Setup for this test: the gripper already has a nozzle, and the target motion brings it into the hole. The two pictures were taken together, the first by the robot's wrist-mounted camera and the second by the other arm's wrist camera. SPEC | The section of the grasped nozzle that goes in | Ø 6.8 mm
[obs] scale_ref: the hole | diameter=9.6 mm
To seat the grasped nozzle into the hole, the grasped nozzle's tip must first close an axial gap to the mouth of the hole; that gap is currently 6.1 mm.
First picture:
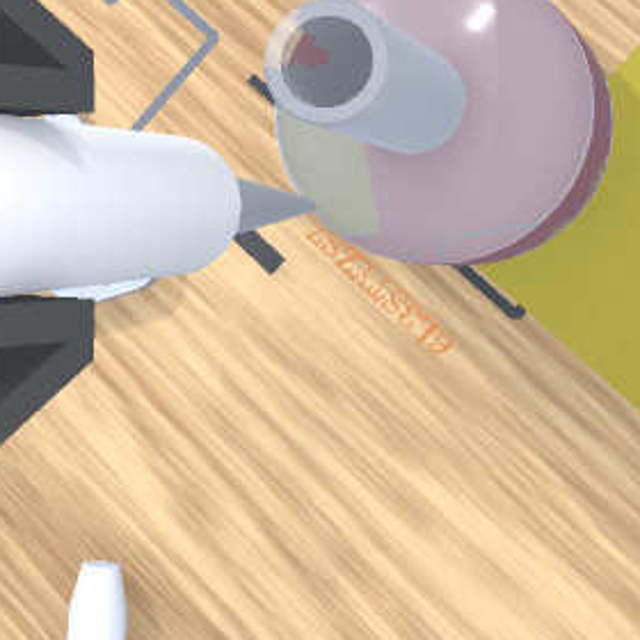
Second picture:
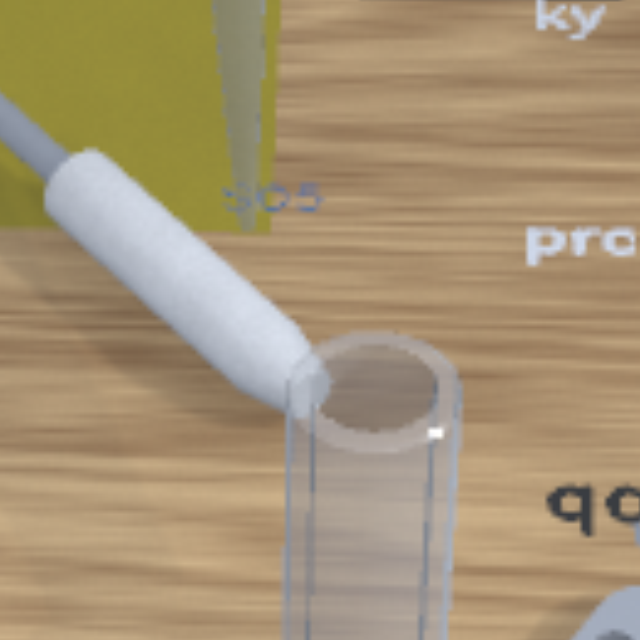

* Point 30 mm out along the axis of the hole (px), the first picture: [247, 24]
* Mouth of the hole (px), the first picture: [326, 61]
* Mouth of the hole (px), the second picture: [374, 387]
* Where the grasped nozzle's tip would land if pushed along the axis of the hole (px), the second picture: [247, 285]
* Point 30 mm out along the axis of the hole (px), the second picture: [386, 79]
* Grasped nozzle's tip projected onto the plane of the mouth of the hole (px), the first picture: [324, 207]
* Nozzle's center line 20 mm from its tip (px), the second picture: [239, 17]

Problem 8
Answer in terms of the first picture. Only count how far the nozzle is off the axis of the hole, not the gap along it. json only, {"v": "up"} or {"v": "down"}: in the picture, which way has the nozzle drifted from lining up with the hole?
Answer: {"v": "down"}

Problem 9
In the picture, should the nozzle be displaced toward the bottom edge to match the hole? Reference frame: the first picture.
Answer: No
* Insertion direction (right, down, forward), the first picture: [0.43, 0.03, 0.90]
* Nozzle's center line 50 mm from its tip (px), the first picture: [161, 205]

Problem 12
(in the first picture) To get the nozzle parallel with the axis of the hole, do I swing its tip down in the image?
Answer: Yes

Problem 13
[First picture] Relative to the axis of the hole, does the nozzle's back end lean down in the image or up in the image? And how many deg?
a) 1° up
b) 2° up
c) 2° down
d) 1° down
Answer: c
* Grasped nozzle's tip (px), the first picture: [309, 205]

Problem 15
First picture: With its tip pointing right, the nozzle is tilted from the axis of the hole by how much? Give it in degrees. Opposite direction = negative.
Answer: -1
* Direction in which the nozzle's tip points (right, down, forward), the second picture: [0.07, 0.66, 0.75]

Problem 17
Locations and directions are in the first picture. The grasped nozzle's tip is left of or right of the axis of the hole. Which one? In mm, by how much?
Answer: 0 mm
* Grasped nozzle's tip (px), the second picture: [247, 225]
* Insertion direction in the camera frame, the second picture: [0.03, 0.65, 0.76]

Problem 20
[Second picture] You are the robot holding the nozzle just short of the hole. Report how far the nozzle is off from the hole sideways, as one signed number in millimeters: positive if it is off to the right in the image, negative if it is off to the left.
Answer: -10 mm

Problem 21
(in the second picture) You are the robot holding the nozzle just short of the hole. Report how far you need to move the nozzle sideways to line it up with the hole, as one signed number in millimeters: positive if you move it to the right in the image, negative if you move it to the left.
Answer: +10 mm

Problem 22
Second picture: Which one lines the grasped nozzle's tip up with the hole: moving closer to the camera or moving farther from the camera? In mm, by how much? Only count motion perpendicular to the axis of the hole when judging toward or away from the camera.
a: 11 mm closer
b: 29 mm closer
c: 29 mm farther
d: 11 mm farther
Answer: a

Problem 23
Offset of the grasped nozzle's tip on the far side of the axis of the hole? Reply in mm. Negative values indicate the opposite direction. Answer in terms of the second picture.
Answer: 11
